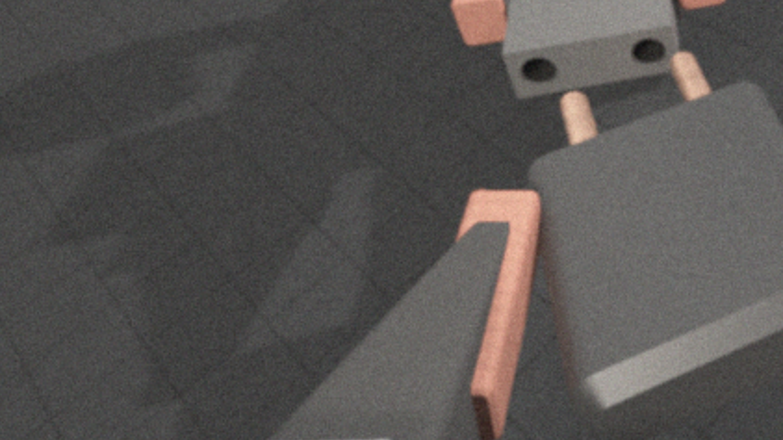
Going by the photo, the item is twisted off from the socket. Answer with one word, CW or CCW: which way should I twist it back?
CW

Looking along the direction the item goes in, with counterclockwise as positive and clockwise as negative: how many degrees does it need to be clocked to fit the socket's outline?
-5°

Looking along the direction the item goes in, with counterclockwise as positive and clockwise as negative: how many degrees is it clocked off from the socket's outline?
5°

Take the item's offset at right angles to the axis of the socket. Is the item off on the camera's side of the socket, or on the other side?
the camera's side

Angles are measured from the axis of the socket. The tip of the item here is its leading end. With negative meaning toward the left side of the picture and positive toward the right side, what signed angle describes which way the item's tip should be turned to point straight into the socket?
+10°

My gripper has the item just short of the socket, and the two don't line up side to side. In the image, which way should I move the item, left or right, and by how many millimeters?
Left, 5.6 mm

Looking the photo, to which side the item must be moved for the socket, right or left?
Left

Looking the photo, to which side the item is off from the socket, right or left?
Right

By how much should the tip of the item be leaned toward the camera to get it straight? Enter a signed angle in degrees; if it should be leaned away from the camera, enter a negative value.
2°

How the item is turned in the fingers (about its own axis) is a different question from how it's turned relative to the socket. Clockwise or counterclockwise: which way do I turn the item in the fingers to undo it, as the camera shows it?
clockwise
